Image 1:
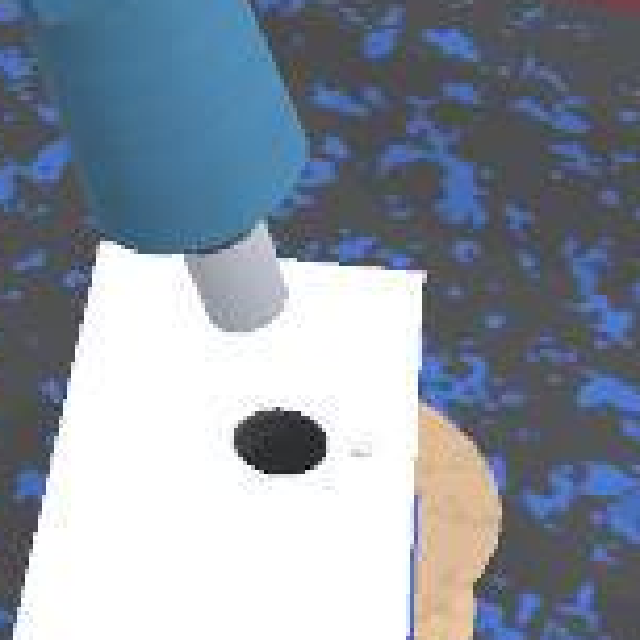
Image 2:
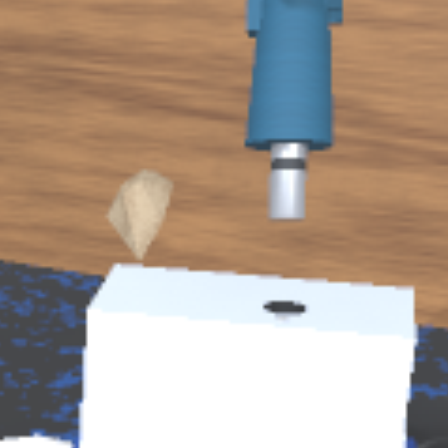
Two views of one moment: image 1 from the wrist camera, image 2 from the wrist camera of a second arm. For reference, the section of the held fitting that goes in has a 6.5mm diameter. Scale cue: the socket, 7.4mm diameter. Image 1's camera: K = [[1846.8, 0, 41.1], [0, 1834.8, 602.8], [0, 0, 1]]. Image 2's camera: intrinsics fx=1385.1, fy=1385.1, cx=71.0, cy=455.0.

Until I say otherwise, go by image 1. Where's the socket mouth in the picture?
[280, 441]
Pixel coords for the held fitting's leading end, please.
[249, 305]
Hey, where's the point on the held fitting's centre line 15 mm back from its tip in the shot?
[190, 155]
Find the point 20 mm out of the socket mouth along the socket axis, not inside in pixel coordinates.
[305, 253]
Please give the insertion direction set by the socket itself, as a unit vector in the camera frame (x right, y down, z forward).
[0.01, 0.64, 0.77]
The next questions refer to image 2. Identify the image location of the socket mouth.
[285, 307]
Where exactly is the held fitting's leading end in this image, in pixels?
[286, 219]
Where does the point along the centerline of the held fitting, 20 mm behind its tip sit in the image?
[290, 107]
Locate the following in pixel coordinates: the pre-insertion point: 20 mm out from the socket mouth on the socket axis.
[294, 200]
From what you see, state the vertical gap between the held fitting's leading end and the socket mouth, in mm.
15.6
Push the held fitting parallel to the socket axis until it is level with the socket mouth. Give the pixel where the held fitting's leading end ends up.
[279, 300]
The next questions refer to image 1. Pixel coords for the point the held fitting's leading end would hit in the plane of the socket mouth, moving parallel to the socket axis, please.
[234, 448]
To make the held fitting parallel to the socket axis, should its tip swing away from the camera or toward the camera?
toward
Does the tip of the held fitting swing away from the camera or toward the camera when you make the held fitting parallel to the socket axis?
toward
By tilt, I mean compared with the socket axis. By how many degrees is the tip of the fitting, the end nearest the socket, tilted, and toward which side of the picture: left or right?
20° to the right
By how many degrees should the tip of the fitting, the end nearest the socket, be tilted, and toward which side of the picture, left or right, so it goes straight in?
20° to the left
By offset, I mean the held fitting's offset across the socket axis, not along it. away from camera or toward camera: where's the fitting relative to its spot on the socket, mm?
toward camera, 1.3 mm
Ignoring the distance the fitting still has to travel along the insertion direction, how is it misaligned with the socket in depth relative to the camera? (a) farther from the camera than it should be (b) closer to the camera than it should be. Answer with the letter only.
b
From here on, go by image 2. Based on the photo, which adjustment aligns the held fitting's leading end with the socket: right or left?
right
